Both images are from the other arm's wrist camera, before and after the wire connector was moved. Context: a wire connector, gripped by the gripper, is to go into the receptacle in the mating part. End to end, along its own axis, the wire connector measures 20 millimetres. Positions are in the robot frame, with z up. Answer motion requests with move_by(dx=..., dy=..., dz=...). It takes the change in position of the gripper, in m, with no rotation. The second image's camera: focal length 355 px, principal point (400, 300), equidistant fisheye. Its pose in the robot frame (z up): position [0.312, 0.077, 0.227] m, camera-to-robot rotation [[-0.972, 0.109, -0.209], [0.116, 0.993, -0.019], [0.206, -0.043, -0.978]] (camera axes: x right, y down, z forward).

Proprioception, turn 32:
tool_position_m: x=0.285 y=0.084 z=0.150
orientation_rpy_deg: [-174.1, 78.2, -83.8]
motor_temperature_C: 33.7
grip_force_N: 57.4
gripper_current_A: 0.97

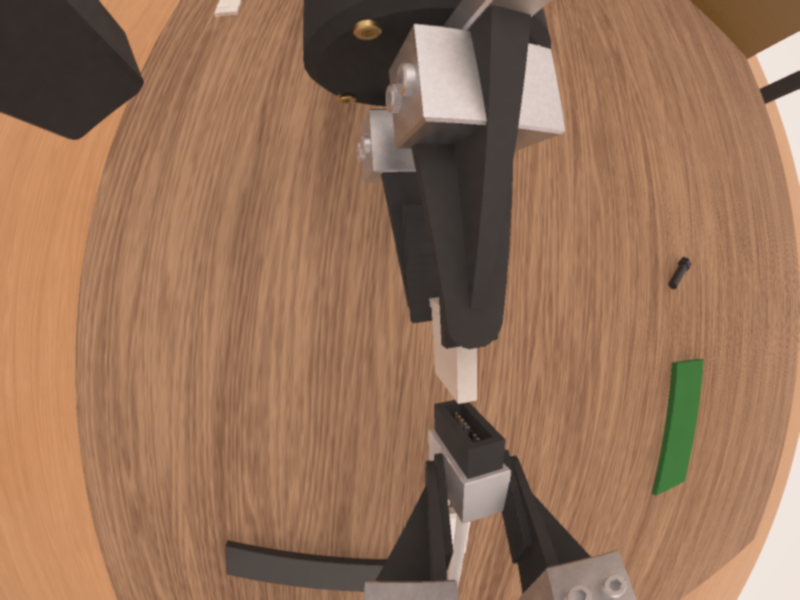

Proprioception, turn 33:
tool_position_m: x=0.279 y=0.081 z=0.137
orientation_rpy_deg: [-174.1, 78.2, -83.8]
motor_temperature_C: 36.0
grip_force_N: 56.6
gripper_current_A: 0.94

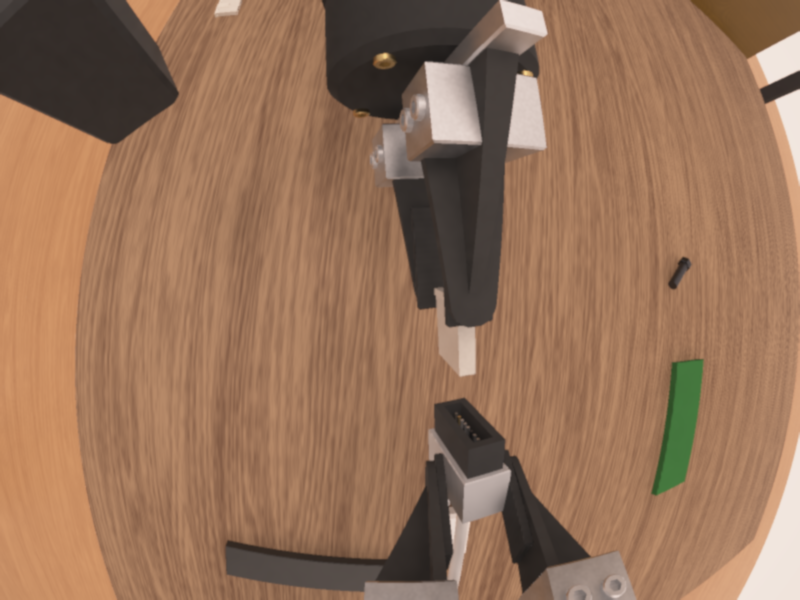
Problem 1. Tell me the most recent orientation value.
[-174.1, 78.2, -83.8]
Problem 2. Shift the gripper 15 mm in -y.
move_by(dx=0.000, dy=-0.015, dz=0.000)
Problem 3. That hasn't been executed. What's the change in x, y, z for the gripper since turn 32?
x=-0.006 y=-0.003 z=-0.013
